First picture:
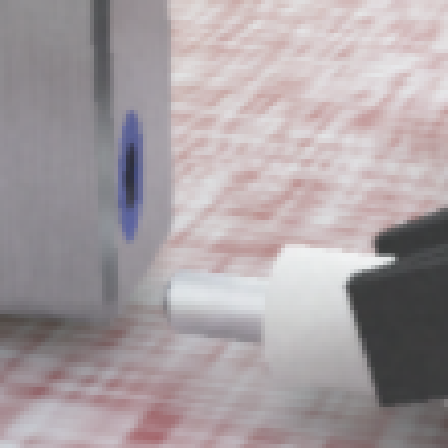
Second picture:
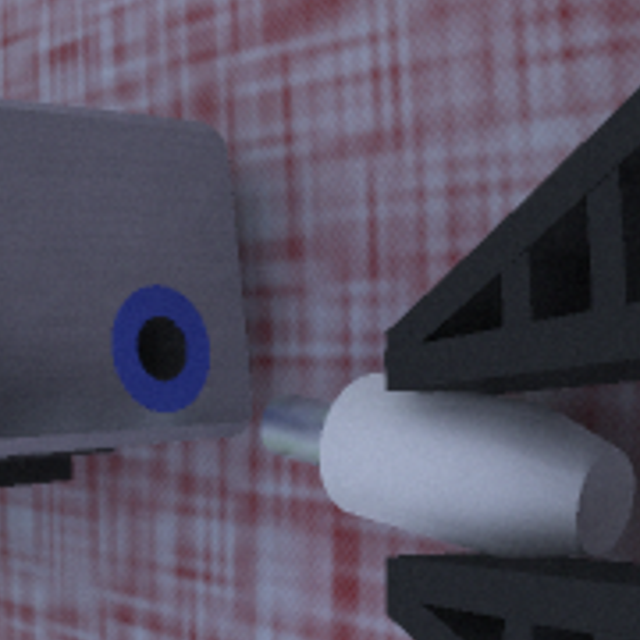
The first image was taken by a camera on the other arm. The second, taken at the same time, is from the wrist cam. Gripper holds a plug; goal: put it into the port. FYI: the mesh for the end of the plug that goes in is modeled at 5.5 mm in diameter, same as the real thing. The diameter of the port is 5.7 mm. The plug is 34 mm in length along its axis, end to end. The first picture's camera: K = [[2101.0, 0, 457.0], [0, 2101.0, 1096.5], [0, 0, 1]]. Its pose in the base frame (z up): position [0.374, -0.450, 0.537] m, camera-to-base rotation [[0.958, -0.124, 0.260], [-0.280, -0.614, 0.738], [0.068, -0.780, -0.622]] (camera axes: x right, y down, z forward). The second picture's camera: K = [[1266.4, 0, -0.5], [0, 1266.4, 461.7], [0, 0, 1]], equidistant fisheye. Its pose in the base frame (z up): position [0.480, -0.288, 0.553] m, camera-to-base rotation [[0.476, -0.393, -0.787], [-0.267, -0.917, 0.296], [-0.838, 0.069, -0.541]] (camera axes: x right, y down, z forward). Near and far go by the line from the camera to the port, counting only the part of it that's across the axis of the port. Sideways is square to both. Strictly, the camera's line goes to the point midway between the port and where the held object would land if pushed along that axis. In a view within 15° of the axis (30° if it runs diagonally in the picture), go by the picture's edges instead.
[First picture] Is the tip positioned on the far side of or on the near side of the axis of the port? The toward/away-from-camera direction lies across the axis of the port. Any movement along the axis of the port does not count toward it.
near side
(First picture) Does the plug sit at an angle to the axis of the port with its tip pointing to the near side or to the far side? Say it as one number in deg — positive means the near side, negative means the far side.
-13
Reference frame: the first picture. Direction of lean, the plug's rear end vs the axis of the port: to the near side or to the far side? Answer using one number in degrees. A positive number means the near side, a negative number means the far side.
+13
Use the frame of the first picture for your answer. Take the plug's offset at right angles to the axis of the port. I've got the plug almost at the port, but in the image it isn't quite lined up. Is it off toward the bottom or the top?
bottom
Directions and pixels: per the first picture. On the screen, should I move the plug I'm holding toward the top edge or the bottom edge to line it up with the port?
top
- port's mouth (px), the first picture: (130, 176)
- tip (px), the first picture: (172, 300)
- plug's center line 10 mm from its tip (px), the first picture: (276, 313)
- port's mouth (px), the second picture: (162, 348)
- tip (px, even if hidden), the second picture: (277, 422)
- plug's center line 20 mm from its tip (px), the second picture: (454, 464)
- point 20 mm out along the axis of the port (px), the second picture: (334, 318)
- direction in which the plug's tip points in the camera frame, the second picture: [-0.51, -0.18, 0.84]
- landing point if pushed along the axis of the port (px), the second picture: (238, 426)
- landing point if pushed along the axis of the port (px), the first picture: (117, 295)
